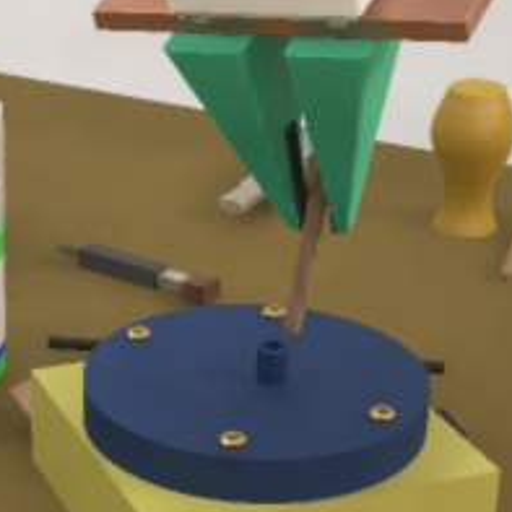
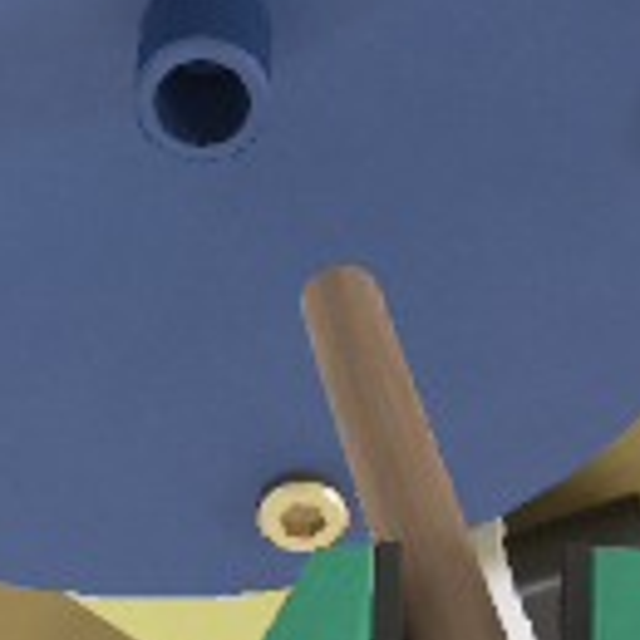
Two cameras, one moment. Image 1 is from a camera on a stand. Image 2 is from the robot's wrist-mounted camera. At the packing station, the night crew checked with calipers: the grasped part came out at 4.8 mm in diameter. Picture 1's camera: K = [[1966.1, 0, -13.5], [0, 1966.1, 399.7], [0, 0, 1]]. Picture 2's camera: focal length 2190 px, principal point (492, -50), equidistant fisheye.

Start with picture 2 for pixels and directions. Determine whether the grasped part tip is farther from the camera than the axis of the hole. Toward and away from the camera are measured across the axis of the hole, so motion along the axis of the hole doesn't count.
Yes
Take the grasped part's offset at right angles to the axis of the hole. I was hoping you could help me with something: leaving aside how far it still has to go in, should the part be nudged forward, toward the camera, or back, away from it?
forward
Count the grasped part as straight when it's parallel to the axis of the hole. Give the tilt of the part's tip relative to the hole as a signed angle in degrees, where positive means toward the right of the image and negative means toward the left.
-8°
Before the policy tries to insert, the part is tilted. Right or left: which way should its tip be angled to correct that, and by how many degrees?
Right, 8 degrees
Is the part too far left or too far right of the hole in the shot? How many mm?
Right, 8 mm
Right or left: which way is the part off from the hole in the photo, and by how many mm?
Right, 8 mm
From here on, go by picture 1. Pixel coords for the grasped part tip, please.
(291, 331)
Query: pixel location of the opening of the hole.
(273, 345)
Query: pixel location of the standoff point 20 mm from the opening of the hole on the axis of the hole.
(276, 278)
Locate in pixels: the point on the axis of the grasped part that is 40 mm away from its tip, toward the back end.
(319, 195)
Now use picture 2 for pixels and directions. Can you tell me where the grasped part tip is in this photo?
(337, 292)
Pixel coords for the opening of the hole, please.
(201, 103)
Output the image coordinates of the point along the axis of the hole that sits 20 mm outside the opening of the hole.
(192, 270)
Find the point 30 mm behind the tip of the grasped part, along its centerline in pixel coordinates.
(445, 611)
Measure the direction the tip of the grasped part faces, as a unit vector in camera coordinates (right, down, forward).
[-0.23, -0.38, 0.89]
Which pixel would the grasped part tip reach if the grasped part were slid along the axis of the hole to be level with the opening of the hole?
(332, 214)
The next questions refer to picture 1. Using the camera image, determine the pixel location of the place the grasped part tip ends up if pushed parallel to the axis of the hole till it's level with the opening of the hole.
(289, 363)
